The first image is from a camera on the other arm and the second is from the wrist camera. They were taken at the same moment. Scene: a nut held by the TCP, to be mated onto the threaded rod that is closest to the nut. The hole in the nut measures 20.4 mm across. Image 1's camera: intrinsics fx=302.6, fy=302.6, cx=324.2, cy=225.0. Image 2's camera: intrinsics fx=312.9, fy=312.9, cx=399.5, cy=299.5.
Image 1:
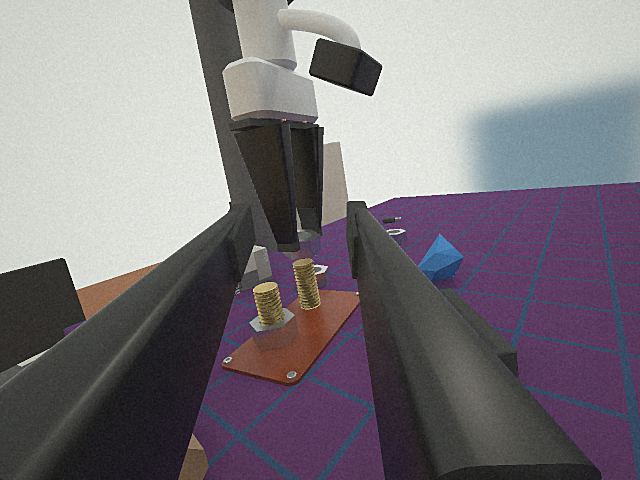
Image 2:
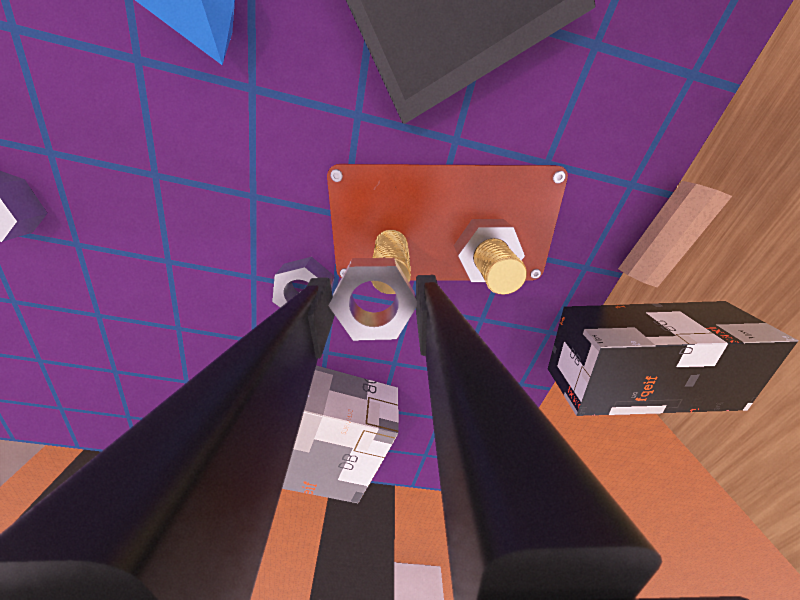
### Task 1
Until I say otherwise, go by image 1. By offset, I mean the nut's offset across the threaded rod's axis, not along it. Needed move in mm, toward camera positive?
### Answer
8.5 mm
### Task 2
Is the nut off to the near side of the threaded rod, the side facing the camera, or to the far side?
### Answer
far
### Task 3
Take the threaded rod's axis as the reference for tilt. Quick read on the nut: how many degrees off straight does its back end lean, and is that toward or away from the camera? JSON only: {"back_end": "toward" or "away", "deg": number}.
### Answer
{"back_end": "toward", "deg": 9}
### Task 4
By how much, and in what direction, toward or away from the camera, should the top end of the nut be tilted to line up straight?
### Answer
9° away from the camera
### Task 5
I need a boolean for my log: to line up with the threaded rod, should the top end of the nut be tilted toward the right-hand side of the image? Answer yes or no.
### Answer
no
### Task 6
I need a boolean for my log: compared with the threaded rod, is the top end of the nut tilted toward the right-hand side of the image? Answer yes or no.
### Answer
yes
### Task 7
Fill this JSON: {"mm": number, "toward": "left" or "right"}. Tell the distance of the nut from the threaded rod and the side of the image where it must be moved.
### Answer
{"mm": 0.8, "toward": "left"}
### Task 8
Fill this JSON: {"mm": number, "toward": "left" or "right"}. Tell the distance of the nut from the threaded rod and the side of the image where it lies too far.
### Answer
{"mm": 0.8, "toward": "right"}
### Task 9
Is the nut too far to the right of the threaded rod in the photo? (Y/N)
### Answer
Y
